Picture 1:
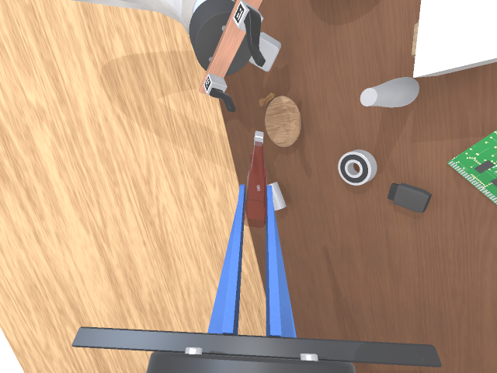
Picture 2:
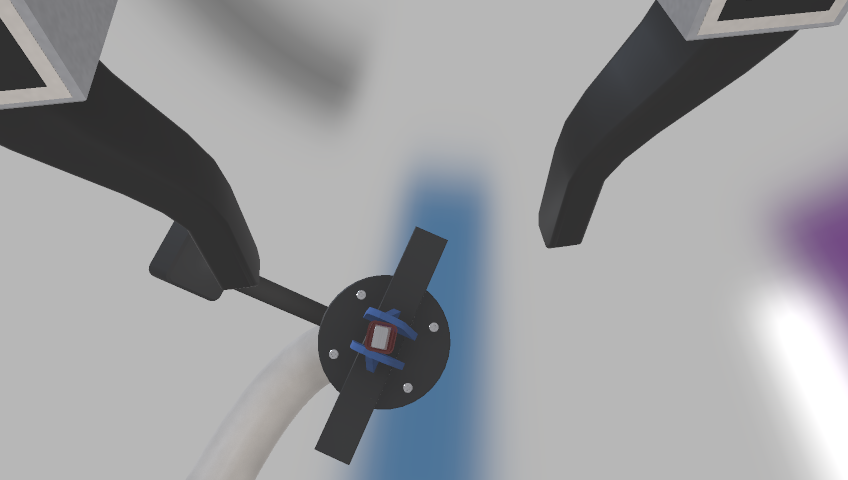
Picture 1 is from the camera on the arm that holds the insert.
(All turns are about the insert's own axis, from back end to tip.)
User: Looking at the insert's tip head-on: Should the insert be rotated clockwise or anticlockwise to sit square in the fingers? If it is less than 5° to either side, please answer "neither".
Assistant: Clockwise

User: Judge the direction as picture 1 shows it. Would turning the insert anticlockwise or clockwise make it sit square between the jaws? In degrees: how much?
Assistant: Anticlockwise, 12°

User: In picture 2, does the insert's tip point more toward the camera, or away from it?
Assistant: Toward

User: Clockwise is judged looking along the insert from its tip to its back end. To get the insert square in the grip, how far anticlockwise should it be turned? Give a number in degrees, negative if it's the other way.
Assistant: -12
